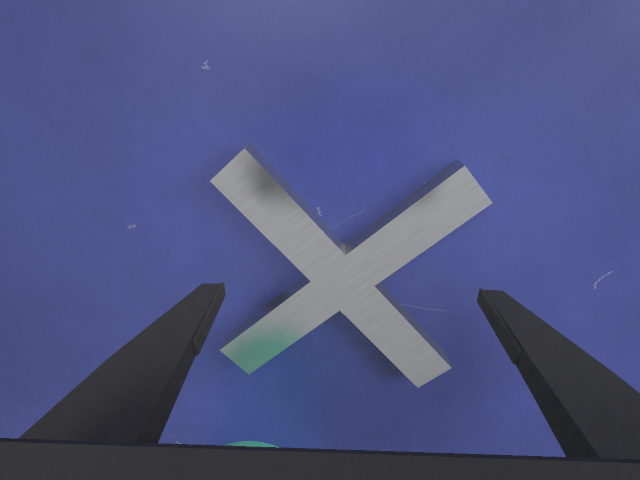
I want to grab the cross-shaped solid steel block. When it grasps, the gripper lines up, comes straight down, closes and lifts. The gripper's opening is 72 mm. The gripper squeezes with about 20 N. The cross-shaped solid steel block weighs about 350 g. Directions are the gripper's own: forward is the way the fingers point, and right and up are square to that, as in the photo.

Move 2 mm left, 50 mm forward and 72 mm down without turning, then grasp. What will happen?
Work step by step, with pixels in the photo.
Open fingertips: [260, 363] and [413, 368]
Their height above the table: 4 mm
Way in: a finger hits the cross-shaped solid steel block at [417, 374].
Answer: A finger hits the cross-shaped solid steel block on the way in.
